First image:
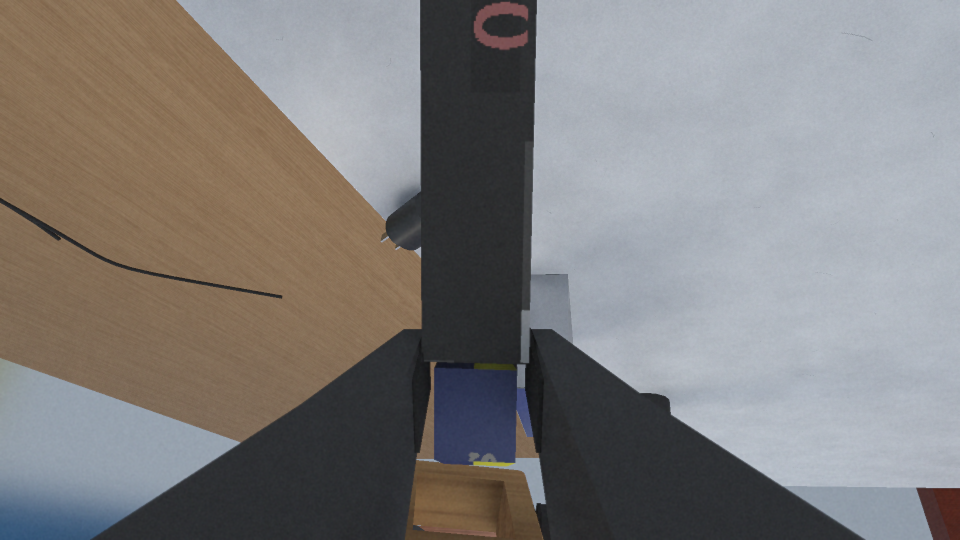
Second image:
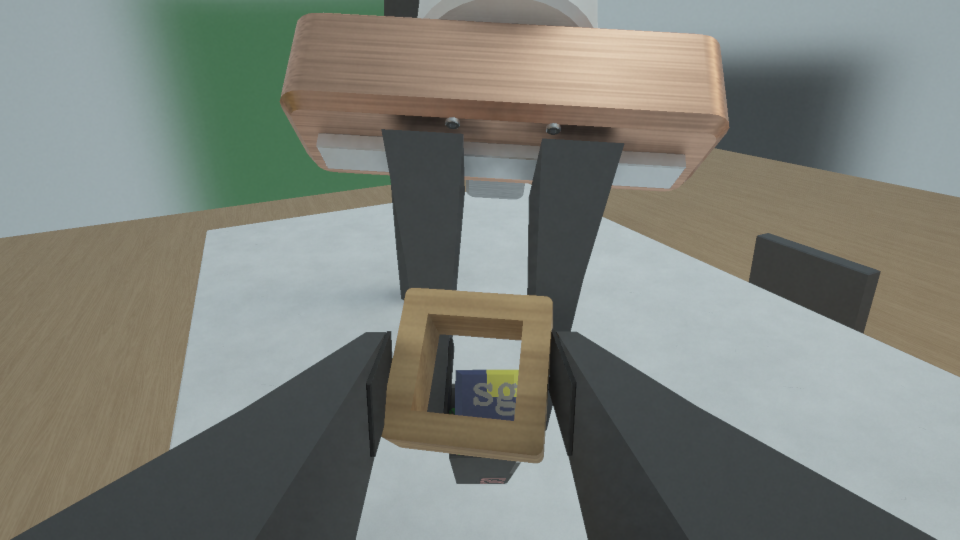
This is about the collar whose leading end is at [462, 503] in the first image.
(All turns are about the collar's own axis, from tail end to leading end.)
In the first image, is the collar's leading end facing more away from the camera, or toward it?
Toward
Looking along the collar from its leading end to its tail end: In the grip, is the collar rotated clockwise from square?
No
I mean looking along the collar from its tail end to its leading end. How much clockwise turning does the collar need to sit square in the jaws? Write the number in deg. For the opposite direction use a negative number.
-8
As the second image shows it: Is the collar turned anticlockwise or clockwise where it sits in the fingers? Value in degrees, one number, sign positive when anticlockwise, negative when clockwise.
-8
